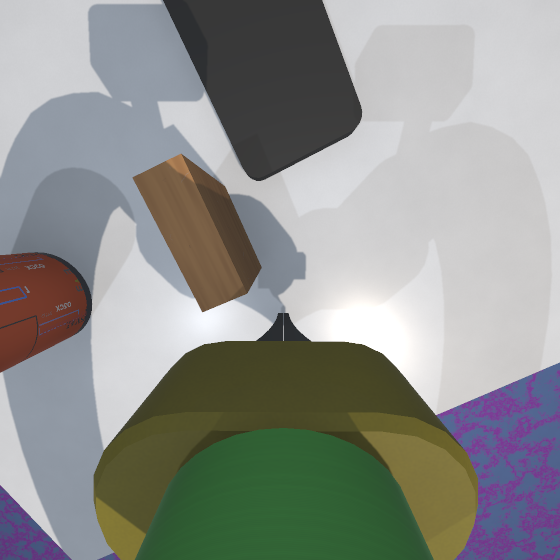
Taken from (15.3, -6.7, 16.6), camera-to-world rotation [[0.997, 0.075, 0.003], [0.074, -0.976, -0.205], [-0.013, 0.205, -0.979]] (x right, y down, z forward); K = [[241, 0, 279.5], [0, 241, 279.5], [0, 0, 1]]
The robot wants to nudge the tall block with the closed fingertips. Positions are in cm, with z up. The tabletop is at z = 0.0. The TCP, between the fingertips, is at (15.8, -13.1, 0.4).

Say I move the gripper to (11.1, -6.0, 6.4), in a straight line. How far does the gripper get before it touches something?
About 3.4 cm
